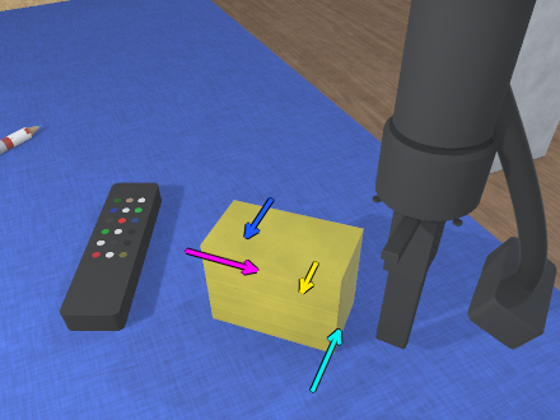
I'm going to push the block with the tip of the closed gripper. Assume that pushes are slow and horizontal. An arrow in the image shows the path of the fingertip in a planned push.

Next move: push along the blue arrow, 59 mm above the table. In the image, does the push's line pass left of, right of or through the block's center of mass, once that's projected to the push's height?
Left of it

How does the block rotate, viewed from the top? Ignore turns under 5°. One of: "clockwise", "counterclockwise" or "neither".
counterclockwise
